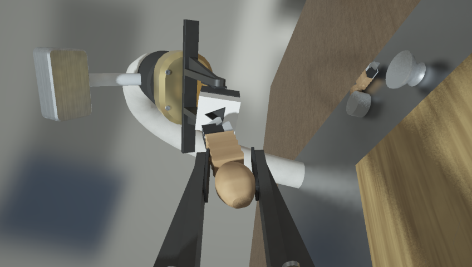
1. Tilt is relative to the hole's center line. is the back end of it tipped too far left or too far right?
right

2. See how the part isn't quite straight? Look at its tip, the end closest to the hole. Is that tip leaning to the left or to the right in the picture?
Left

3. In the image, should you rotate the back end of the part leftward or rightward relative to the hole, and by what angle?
Leftward, 12.7°

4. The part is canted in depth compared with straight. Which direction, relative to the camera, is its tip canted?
Toward the camera

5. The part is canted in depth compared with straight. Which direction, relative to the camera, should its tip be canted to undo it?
Away from the camera

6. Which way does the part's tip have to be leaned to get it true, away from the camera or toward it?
Away

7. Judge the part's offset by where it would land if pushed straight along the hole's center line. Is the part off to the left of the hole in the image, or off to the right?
It's off to the left.

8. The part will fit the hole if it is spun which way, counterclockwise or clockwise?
clockwise

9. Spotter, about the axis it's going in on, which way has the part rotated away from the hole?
Counterclockwise

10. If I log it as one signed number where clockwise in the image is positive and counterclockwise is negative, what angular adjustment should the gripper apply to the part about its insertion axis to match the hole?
11.3°
